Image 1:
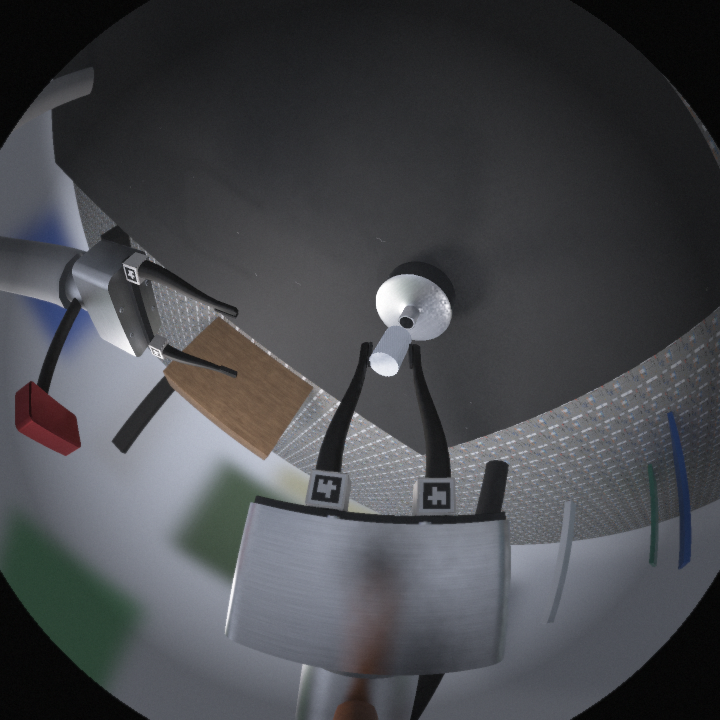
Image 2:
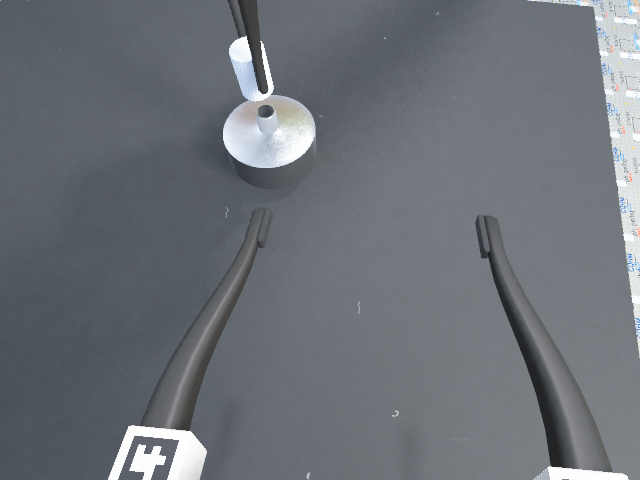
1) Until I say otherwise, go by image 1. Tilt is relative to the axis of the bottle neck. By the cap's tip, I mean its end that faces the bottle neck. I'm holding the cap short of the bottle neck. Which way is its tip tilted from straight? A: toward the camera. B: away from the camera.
B
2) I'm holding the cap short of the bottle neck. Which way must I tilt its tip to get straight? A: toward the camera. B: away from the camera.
A
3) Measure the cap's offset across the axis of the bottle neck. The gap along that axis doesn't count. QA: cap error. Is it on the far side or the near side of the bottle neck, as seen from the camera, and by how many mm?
Near side, 1.9 mm
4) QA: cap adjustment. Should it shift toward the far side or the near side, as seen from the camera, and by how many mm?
Far side, 1.9 mm
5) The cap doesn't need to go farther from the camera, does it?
Yes, it does.
